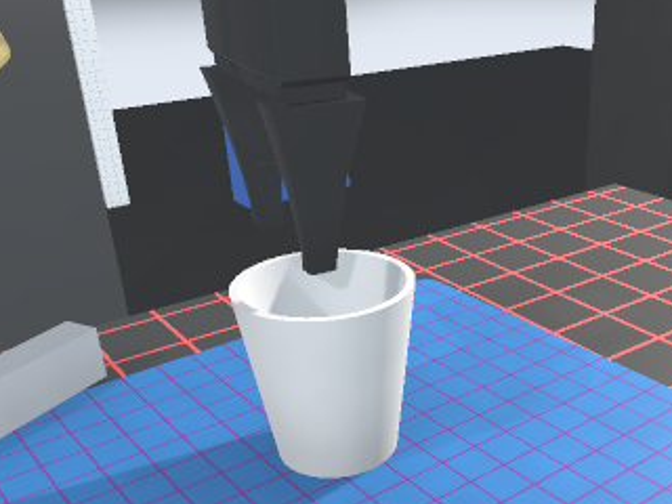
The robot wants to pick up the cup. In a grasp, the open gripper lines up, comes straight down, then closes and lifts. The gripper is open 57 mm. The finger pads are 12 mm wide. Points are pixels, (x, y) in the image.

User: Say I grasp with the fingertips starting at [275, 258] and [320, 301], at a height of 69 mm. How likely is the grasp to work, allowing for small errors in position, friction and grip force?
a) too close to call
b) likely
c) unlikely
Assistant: b
